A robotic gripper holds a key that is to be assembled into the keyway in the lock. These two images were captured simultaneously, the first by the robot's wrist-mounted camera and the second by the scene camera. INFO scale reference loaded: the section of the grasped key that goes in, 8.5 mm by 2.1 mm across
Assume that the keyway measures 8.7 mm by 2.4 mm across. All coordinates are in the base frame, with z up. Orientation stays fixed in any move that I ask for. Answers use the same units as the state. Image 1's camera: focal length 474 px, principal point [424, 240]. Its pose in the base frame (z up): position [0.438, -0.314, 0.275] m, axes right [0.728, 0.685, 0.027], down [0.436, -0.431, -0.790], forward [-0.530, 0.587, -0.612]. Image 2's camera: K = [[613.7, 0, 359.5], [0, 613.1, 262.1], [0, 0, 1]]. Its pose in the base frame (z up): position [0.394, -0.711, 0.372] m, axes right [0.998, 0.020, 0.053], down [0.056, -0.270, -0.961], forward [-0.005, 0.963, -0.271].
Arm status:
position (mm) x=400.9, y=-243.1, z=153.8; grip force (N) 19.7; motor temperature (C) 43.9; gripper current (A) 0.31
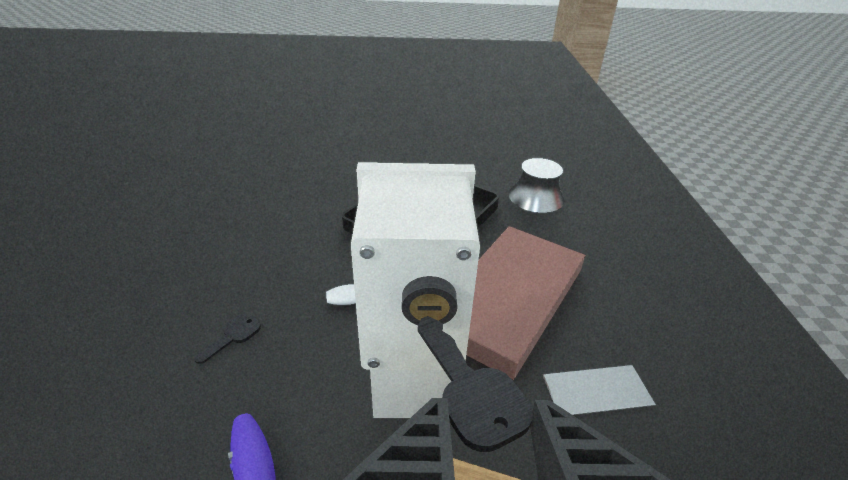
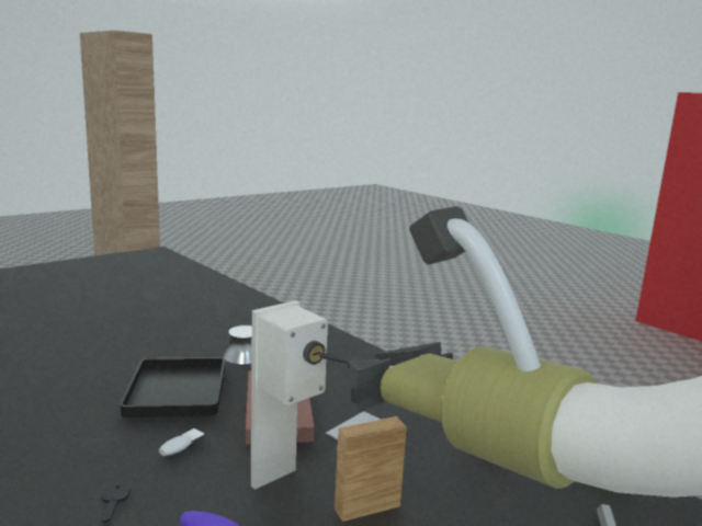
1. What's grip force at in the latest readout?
19.7 N
